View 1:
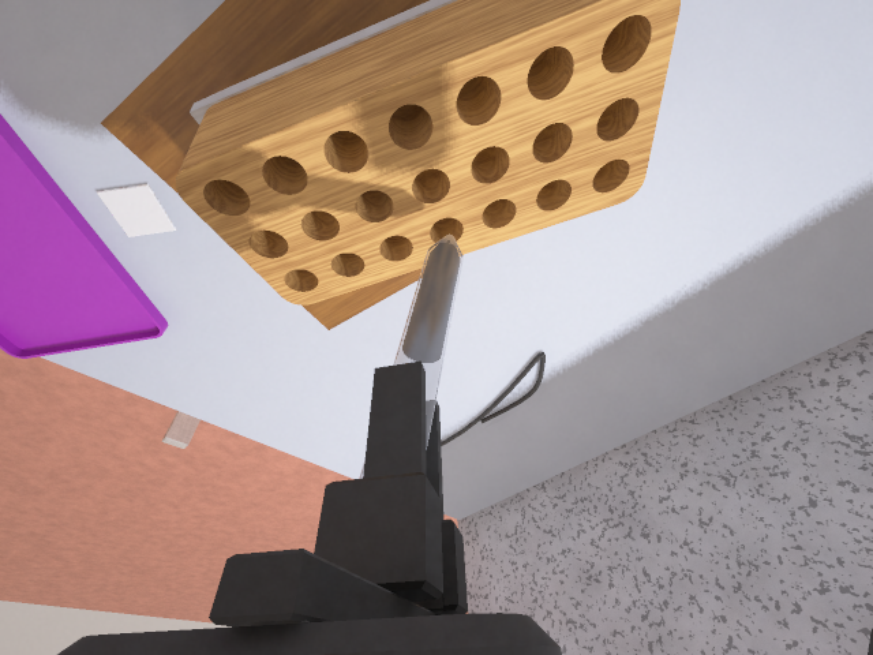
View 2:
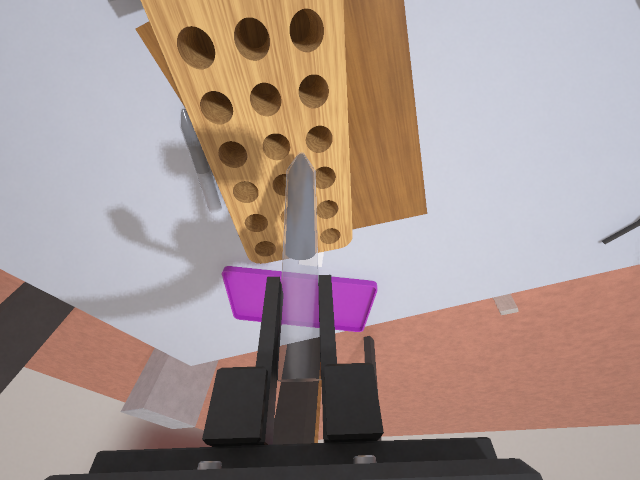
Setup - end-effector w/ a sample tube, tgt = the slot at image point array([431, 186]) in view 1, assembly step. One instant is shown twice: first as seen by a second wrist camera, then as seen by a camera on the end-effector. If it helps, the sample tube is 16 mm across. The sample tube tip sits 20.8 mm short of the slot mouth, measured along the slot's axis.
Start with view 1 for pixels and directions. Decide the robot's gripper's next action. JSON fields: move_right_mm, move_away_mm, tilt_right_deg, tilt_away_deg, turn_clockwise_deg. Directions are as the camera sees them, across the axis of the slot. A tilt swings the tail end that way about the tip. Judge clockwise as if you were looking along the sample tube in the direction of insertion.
{"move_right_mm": -2.3, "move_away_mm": -13.8, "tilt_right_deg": 17, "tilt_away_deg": 9, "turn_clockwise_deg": 0}
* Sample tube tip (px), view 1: [449, 238]
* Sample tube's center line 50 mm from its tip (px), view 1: [429, 319]
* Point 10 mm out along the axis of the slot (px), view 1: [434, 200]
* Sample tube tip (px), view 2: [301, 154]
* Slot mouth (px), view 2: [276, 147]
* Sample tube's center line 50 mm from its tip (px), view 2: [300, 226]
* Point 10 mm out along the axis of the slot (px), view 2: [277, 153]
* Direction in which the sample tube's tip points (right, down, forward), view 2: [-0.03, -0.86, 0.52]
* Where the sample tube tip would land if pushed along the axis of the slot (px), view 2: [297, 141]
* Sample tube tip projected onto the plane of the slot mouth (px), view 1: [442, 209]
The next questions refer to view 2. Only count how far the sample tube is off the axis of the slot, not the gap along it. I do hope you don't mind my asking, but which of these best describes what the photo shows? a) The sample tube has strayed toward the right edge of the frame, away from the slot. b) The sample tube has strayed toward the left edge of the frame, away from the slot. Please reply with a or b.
a
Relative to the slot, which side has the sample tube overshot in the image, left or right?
Right
